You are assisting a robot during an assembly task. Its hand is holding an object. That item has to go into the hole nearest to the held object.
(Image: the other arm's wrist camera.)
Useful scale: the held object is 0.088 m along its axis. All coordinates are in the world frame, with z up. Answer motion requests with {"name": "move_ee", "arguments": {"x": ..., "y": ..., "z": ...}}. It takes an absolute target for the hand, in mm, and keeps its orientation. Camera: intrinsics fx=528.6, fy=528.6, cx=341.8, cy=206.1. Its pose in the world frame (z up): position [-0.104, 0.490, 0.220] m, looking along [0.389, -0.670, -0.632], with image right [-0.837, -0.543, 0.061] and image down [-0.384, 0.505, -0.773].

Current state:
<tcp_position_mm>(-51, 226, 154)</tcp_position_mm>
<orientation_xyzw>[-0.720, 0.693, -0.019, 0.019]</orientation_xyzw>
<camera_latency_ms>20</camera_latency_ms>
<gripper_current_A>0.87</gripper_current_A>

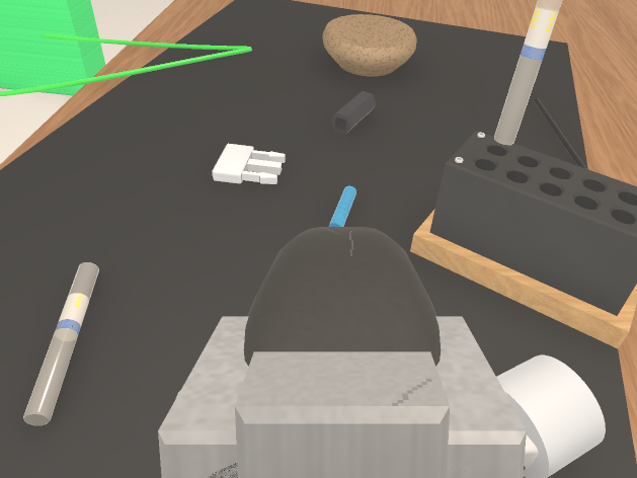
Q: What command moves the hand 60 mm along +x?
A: {"name": "move_ee", "arguments": {"x": 9, "y": 226, "z": 154}}
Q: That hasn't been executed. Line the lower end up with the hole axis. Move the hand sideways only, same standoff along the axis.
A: {"name": "move_ee", "arguments": {"x": -45, "y": 227, "z": 154}}
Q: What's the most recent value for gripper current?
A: 0.87 A
